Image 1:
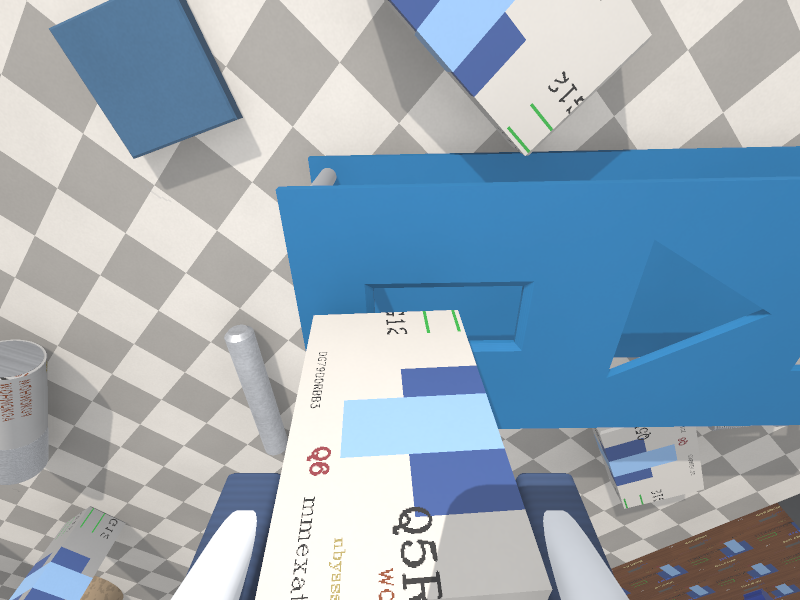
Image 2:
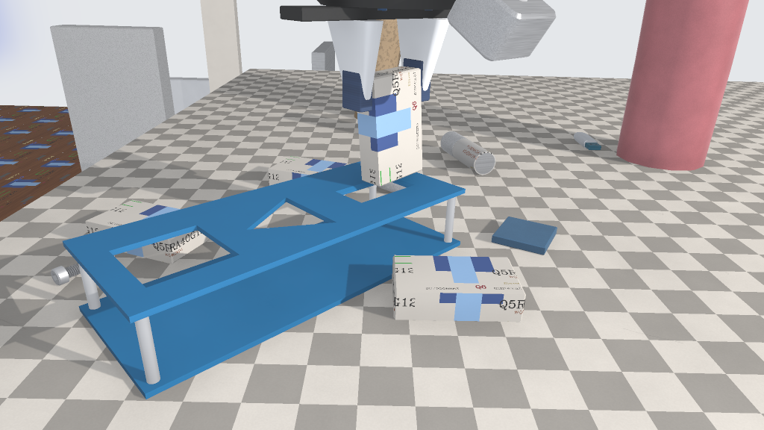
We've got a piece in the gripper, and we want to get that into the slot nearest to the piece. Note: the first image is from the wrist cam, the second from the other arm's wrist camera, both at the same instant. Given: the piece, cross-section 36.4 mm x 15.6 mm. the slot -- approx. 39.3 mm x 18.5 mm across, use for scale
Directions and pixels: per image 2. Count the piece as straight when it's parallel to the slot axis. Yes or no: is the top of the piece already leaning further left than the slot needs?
yes
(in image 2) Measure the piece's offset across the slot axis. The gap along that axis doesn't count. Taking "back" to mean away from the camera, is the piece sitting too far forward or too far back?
too far back
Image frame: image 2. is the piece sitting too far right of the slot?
yes
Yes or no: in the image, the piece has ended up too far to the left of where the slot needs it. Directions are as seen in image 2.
No
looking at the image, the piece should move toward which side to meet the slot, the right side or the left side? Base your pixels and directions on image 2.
the left side
